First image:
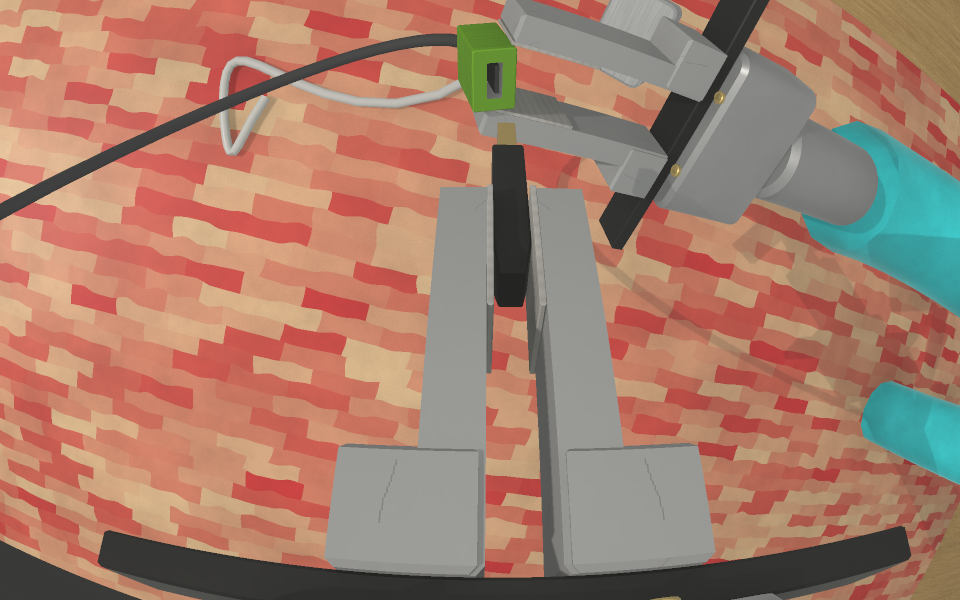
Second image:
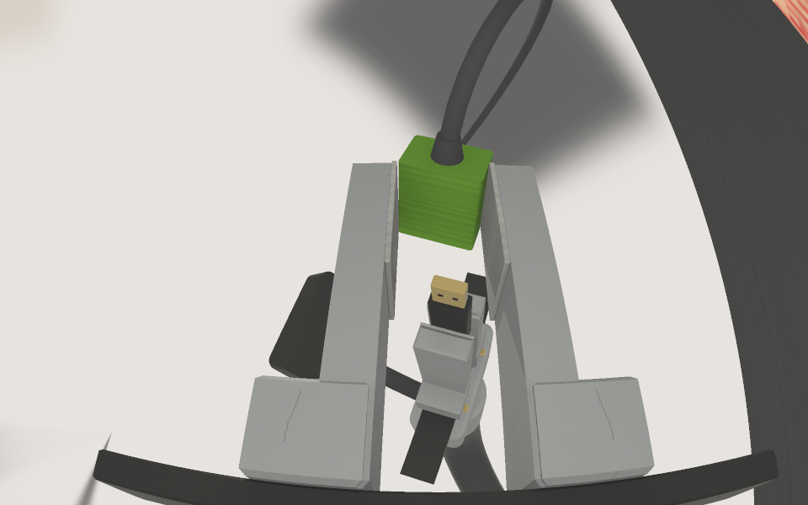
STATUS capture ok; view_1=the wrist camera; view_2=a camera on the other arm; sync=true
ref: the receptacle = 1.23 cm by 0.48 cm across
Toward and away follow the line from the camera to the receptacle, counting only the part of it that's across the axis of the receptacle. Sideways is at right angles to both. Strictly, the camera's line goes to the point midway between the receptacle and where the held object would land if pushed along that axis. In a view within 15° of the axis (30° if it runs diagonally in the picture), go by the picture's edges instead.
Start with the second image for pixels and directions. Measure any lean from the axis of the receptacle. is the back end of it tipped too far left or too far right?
right

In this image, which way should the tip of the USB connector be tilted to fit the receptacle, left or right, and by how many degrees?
Right, 5 degrees

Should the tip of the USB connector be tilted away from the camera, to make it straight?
Yes

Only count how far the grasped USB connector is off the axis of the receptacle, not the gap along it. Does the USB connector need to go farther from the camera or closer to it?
Closer to the camera, by 4 mm.

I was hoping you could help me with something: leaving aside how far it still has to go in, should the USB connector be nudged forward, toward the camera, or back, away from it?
forward

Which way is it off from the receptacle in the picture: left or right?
Right

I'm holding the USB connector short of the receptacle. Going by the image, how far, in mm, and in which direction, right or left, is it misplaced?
4 mm, right
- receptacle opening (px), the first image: (494,80)
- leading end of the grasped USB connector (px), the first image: (505,141)
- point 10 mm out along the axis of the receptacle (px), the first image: (503,95)
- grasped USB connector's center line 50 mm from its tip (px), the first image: (511,287)
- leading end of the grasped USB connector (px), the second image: (449,284)
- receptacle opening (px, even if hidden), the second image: (441,226)
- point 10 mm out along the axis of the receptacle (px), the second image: (439,250)
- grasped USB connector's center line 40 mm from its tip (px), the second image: (451,327)
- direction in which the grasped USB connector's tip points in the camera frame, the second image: [-0.11, -0.52, -0.85]
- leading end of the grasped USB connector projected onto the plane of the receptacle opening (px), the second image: (457,219)
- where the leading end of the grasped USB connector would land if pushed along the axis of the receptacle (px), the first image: (480,92)
